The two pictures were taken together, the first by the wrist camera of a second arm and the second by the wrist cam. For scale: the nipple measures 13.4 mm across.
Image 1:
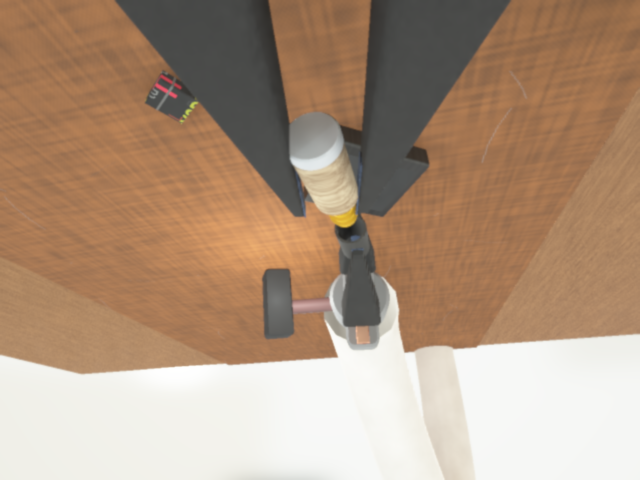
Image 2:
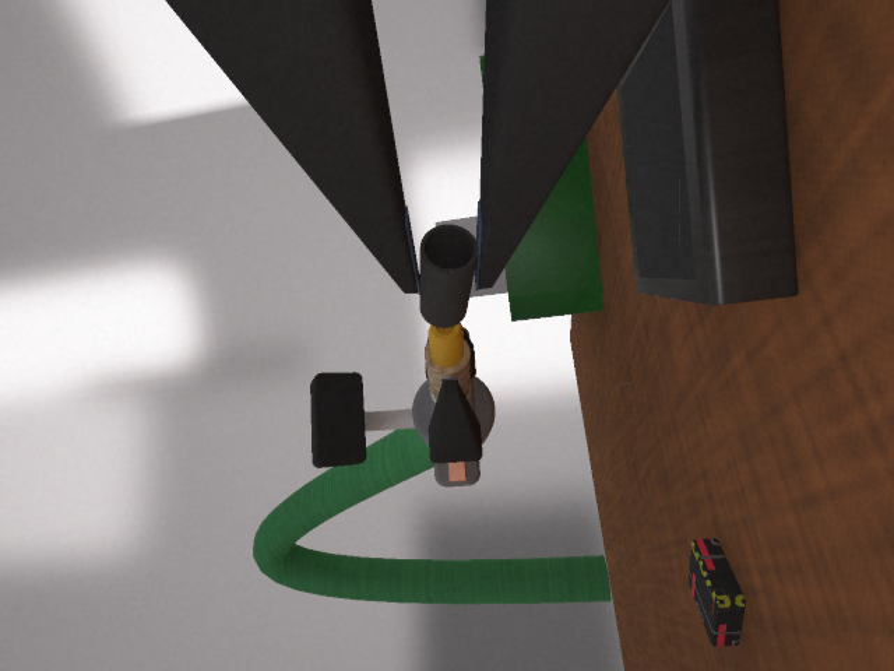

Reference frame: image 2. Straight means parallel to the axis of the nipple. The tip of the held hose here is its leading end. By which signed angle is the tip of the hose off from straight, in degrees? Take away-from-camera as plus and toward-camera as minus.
+4°
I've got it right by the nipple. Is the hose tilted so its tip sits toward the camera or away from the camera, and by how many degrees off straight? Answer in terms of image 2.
Tip away from the camera, 4°
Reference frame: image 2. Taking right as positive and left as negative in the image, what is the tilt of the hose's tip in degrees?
-5°
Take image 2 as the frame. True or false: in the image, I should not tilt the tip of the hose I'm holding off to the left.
True
